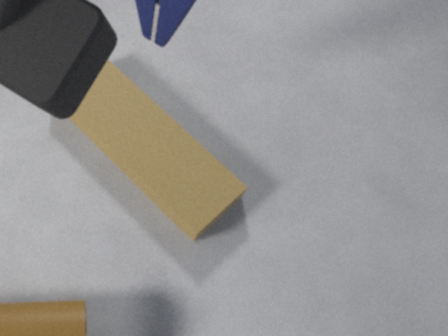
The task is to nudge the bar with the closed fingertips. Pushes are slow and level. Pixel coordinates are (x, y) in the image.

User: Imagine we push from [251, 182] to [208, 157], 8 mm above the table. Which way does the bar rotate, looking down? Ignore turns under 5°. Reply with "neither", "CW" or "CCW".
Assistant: neither
